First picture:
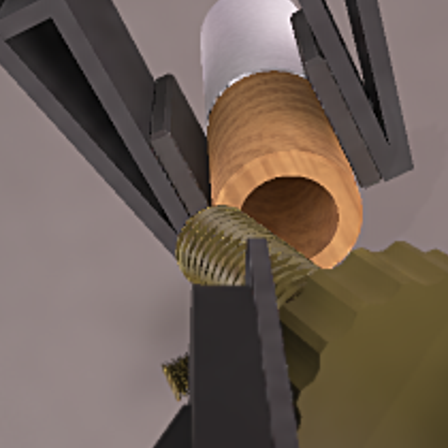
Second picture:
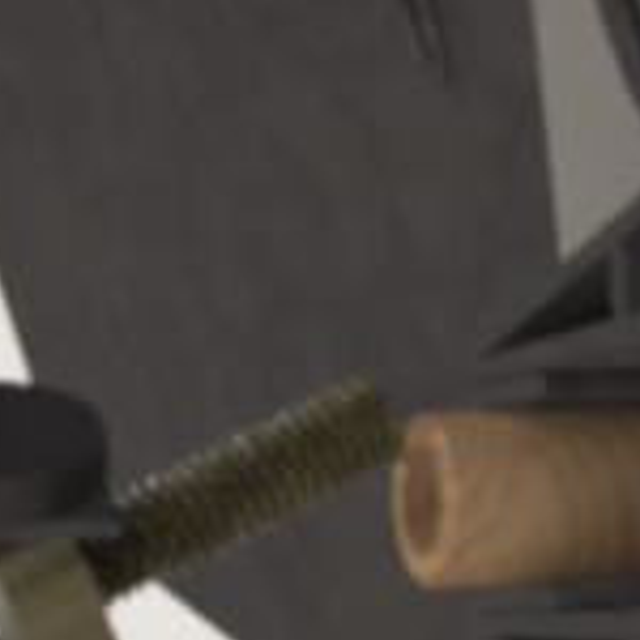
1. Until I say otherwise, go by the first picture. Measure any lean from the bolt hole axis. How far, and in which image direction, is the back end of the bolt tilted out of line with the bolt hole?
22° to the right
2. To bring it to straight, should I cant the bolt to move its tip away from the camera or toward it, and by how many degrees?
Tip toward the camera, 7°
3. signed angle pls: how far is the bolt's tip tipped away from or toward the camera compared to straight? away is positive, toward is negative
+7°
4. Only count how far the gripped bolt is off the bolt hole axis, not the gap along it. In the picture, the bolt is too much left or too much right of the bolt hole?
Too much left
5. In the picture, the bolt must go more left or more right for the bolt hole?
More right
